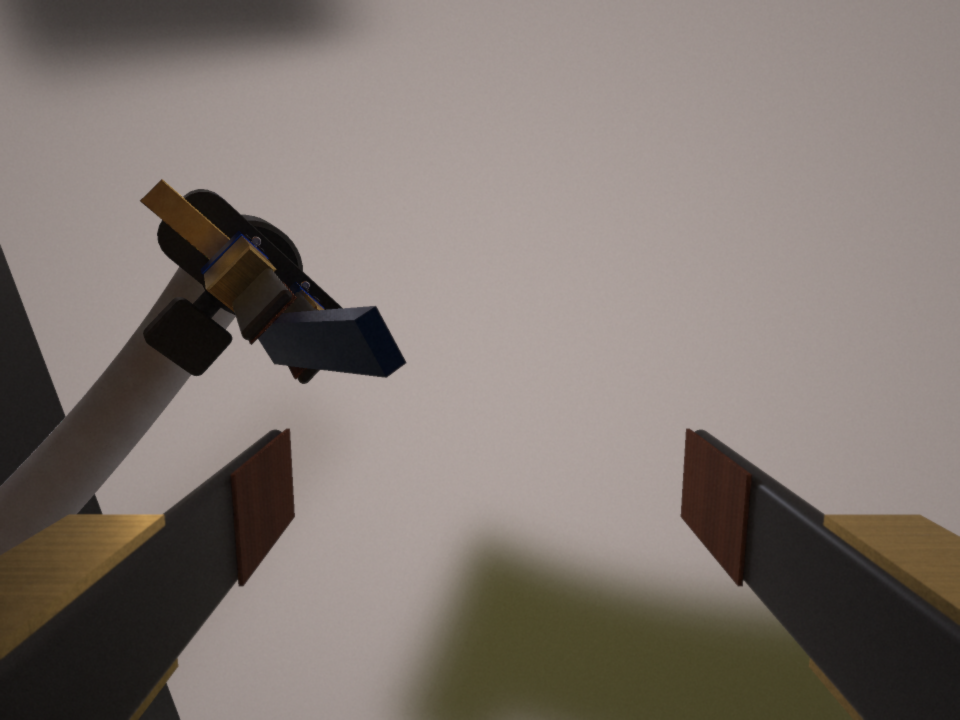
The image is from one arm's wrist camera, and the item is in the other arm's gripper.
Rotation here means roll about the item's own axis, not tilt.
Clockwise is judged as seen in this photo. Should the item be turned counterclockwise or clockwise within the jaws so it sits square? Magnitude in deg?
counterclockwise, 19°
